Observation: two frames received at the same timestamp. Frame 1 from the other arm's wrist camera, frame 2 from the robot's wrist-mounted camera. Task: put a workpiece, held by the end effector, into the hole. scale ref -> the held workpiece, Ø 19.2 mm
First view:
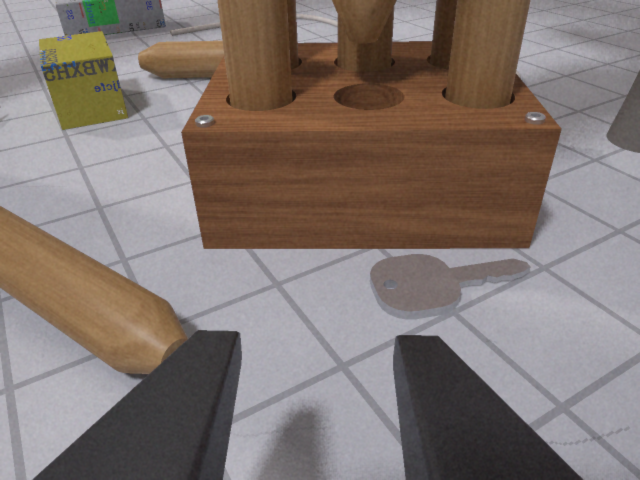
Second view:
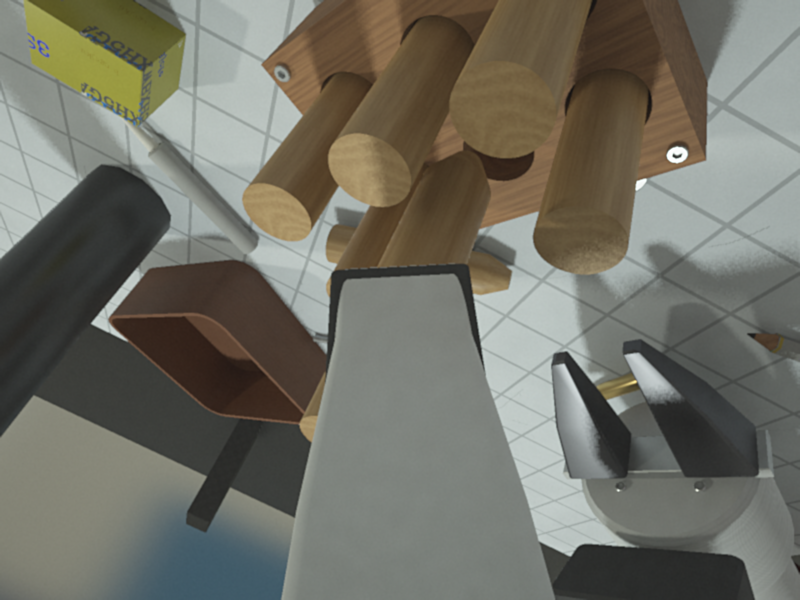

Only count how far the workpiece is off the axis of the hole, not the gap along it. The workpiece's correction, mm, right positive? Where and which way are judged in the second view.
7.0 mm

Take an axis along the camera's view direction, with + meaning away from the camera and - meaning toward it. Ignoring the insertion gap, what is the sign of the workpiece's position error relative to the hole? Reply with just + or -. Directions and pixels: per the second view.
-

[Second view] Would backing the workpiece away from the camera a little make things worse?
No

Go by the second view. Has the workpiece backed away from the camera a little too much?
No
